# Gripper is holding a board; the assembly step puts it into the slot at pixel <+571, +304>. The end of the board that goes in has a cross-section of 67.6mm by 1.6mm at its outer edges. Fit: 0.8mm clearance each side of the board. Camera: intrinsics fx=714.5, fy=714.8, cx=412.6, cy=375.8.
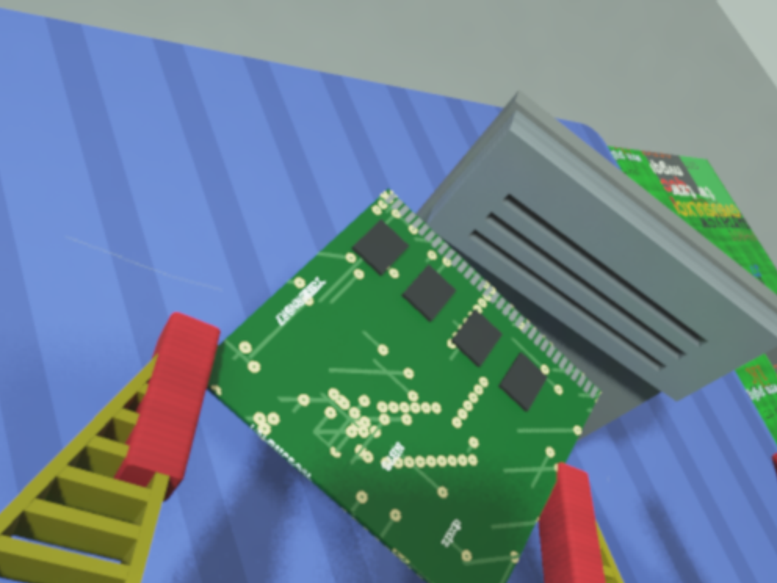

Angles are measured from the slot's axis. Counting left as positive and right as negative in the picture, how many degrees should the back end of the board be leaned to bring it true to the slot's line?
-14°

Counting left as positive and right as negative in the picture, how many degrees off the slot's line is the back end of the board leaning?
14°

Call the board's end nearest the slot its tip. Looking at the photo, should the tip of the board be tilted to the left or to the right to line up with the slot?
To the left.

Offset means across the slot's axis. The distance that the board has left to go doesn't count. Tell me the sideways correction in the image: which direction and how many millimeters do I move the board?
Right, 19 mm

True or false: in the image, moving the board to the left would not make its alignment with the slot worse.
False

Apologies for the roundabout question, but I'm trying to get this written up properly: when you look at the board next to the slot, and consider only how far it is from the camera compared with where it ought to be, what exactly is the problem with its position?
It's too close to the camera

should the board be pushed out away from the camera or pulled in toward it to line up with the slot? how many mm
pushed out away from the camera, 23 mm

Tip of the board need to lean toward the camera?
Yes
